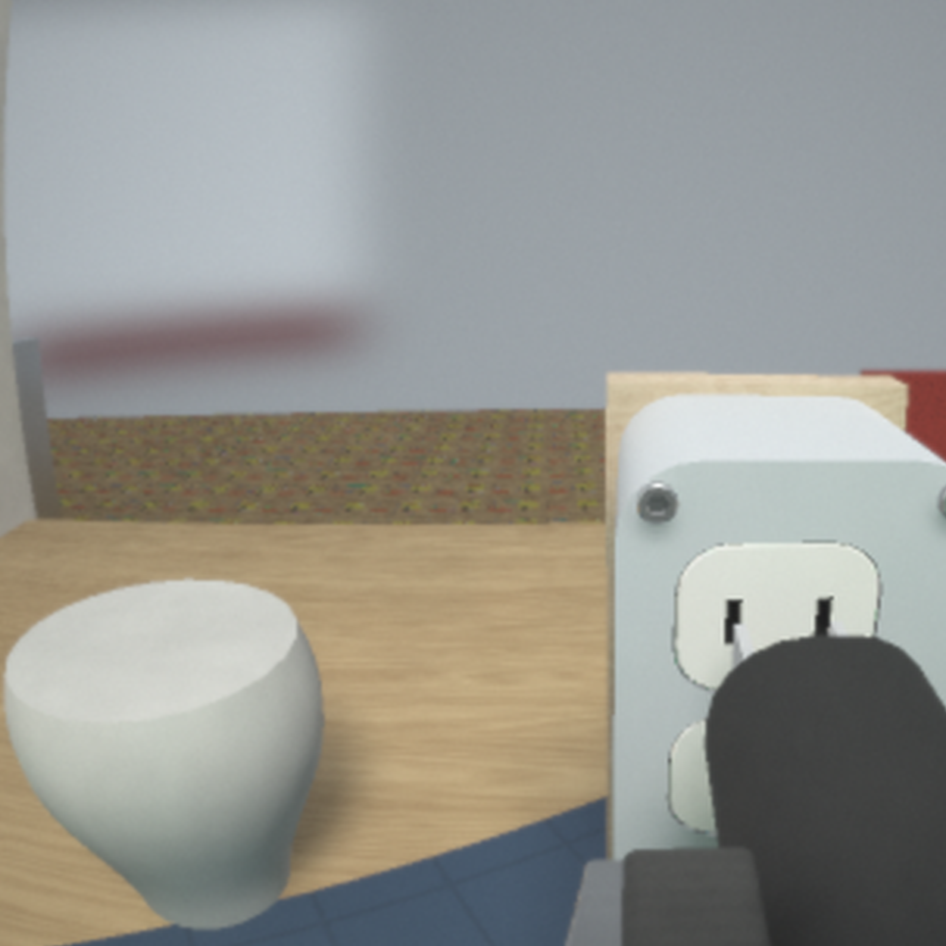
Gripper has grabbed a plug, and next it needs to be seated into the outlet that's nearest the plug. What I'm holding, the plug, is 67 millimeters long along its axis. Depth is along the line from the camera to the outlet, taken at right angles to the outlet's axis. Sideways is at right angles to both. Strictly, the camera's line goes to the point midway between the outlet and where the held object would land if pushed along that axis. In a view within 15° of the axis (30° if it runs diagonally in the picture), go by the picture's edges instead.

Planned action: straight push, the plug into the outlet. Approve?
Yes. It's lined up and straight, so slide it straight in.
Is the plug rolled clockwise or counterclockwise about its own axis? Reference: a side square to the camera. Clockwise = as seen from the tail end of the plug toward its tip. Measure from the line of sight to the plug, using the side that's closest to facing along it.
Clockwise
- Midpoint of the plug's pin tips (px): (786, 642)
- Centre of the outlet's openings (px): (778, 621)
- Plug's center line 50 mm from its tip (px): (886, 920)
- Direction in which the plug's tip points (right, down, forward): [0.01, -0.23, 0.97]
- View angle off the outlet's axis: 28°
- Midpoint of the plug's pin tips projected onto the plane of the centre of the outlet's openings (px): (778, 621)
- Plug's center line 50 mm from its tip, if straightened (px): (886, 920)
